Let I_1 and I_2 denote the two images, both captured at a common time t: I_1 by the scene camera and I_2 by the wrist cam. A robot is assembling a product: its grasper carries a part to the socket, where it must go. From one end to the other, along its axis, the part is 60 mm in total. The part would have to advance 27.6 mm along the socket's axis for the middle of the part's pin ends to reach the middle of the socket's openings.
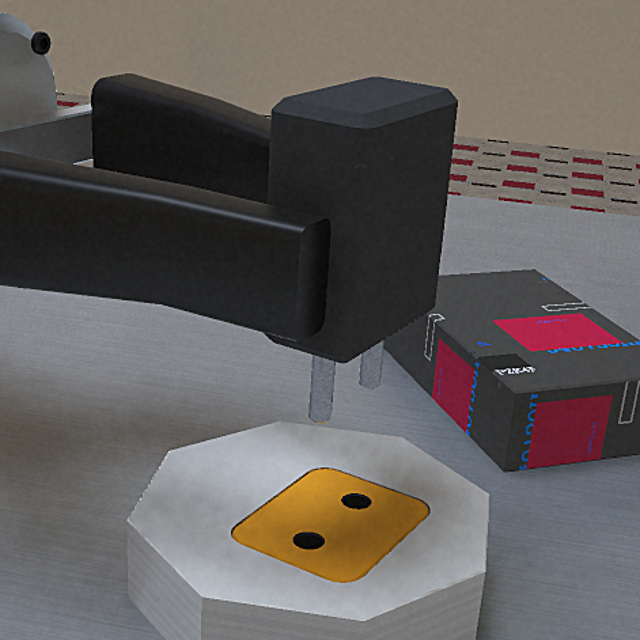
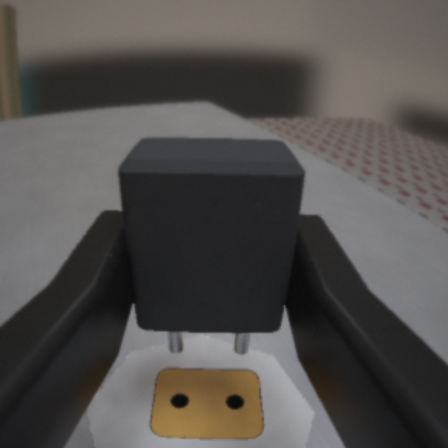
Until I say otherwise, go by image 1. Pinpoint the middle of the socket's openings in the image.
[333, 520]
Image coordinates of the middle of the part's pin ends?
[345, 401]
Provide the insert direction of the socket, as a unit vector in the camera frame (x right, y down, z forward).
[-0.06, 0.90, 0.43]
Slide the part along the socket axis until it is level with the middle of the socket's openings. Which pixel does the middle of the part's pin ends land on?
[335, 521]
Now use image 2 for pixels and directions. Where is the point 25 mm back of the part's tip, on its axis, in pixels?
[209, 284]
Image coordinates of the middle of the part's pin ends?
[208, 350]
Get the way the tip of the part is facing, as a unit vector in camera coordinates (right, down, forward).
[-0.02, 0.90, 0.44]
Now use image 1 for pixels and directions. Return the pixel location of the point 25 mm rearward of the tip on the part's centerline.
[354, 281]
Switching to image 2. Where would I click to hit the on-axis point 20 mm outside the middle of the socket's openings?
[208, 367]
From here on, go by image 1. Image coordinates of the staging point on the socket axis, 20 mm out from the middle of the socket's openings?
[339, 434]
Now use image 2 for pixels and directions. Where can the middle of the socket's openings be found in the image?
[207, 401]
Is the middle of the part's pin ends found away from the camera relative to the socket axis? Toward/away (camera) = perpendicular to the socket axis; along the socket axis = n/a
yes
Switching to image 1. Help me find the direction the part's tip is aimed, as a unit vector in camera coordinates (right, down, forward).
[-0.06, 0.90, 0.43]
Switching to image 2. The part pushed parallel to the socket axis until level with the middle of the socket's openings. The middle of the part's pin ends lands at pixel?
[207, 400]
